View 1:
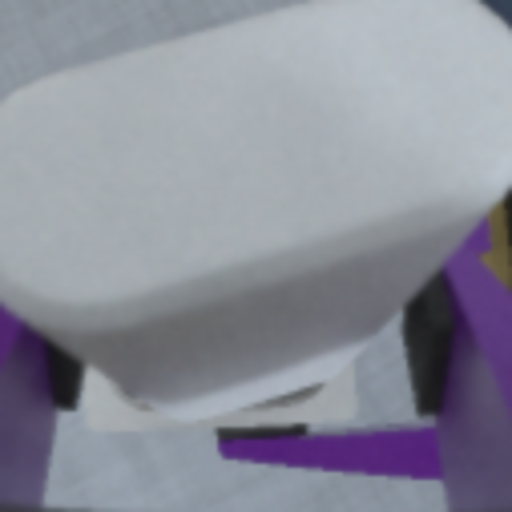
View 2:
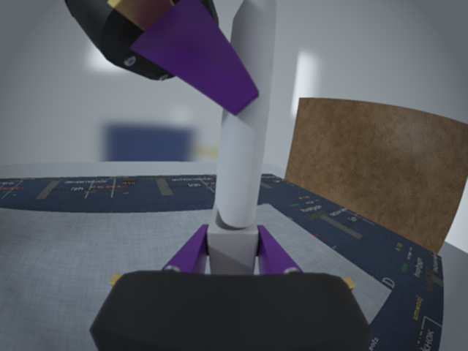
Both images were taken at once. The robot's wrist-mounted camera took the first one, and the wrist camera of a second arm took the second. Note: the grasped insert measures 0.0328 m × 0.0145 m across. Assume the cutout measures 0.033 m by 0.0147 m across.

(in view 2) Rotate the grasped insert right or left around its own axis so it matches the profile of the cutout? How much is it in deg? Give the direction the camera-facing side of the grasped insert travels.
14.7° left

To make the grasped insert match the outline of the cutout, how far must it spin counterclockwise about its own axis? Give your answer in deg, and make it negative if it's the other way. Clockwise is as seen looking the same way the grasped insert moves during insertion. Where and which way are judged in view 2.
-14.7

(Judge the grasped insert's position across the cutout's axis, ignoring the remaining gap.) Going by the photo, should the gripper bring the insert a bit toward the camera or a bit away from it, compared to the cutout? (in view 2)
A bit away from the camera, 4.6 mm.

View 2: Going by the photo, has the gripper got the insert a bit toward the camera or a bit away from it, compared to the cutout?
A bit toward the camera, 4.6 mm.

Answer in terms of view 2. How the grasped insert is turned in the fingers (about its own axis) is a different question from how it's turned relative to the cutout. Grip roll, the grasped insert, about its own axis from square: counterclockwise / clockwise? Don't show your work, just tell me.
counterclockwise

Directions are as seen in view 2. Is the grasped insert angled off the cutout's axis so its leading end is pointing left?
yes

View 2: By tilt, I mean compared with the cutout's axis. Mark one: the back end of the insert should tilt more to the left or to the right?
left

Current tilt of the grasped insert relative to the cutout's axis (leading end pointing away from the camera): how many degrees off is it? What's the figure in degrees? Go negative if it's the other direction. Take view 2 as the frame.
1.0
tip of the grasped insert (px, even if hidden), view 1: (248, 355)
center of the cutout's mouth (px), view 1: (217, 355)
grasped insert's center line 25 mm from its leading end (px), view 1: (248, 332)
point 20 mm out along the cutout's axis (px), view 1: (211, 351)
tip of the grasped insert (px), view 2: (232, 211)
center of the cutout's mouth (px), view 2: (233, 212)
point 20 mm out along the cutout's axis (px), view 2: (233, 175)
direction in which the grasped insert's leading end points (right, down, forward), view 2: [-0.10, 0.96, 0.27]
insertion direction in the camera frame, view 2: [-0.02, 0.97, 0.26]
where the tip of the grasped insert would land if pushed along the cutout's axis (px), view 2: (232, 216)
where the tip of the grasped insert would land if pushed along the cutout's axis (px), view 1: (248, 355)
